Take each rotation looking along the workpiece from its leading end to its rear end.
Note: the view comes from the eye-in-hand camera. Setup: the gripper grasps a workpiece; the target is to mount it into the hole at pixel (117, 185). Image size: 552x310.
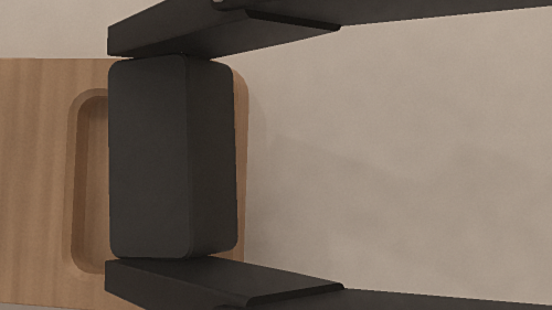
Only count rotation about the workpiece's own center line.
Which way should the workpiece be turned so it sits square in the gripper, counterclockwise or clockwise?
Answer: counterclockwise
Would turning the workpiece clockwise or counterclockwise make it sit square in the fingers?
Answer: counterclockwise
